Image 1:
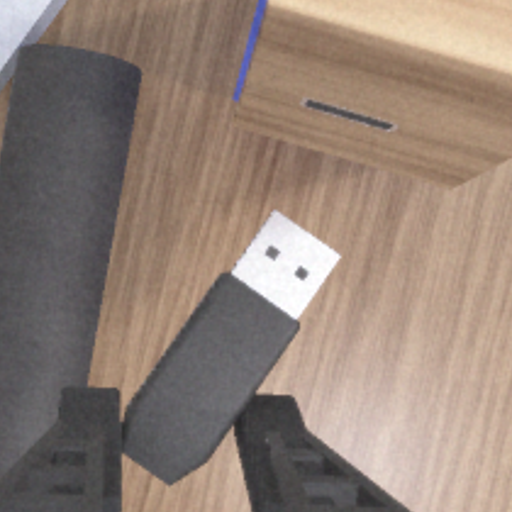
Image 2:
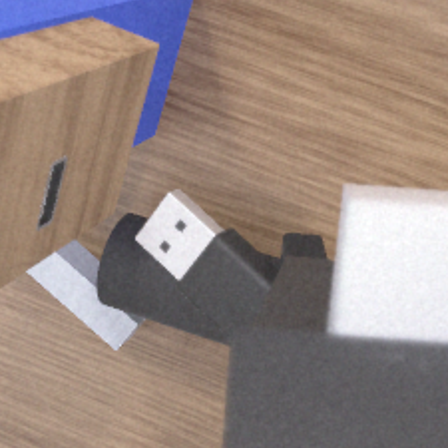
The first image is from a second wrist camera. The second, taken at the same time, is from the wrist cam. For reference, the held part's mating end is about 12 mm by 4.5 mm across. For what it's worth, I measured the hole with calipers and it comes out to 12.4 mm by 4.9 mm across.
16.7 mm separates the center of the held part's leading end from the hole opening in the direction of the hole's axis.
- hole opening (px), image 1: (348, 114)
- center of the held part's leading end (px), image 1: (305, 234)
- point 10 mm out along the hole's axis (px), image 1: (327, 182)
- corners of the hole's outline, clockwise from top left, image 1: (308, 99), (394, 124), (387, 130), (304, 105)
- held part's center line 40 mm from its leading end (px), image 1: (152, 453)
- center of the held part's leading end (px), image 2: (156, 213)
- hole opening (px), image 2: (51, 193)
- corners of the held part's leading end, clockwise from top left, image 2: (168, 191), (179, 187), (144, 233), (133, 238)
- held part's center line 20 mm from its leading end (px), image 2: (234, 286)
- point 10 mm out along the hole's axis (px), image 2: (100, 215)
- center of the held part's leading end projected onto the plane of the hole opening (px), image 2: (77, 179)
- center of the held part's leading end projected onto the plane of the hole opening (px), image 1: (338, 127)
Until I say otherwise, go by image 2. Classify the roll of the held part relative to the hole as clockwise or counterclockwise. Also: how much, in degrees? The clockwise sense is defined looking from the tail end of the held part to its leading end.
clockwise, 3°
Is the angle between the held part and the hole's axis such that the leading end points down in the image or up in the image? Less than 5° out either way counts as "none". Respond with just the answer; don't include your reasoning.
up
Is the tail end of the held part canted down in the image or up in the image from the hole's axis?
down
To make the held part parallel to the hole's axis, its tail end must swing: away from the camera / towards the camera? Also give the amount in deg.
towards, 2°
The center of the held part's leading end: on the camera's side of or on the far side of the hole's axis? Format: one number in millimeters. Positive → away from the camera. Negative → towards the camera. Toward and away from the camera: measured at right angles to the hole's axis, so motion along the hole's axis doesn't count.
9
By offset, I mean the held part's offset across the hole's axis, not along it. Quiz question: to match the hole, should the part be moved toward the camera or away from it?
Toward it
